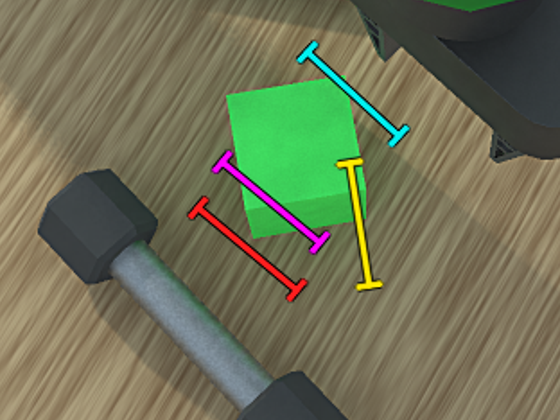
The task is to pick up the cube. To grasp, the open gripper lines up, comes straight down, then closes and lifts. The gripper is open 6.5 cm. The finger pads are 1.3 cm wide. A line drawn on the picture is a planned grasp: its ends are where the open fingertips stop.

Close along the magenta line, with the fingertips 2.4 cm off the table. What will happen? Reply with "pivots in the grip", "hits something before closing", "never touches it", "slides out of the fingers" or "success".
slides out of the fingers
